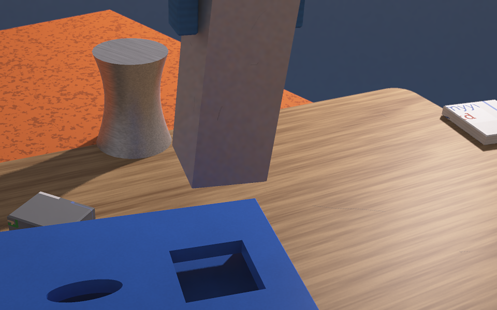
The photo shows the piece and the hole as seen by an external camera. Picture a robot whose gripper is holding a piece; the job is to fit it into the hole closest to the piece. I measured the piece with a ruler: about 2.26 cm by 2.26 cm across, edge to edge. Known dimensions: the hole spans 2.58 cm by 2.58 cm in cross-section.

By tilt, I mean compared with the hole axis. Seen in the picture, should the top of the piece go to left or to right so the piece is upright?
left
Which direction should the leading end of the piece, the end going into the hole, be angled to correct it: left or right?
right
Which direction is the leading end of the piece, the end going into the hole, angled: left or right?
left
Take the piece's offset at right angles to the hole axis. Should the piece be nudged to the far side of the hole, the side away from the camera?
No
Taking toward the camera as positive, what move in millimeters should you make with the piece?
2.2 mm
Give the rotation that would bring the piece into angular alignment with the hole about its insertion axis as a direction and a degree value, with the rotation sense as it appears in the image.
clockwise 2 deg
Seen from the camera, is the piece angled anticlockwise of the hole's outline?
Yes
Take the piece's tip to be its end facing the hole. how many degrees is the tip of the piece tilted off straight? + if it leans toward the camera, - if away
-3°
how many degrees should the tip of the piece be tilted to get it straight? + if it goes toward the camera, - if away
+3°
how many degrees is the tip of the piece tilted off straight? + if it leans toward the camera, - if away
-3°
